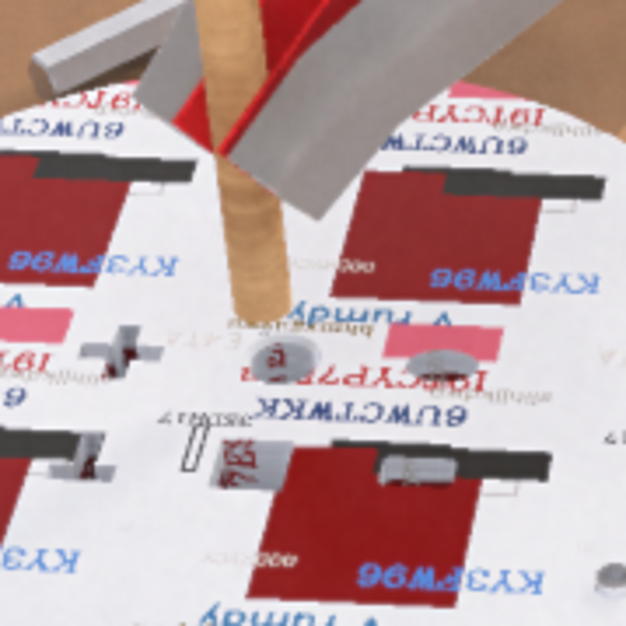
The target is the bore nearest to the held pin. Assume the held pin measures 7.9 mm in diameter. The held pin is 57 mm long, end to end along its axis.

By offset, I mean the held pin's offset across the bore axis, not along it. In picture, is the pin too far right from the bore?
No
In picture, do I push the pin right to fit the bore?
Yes
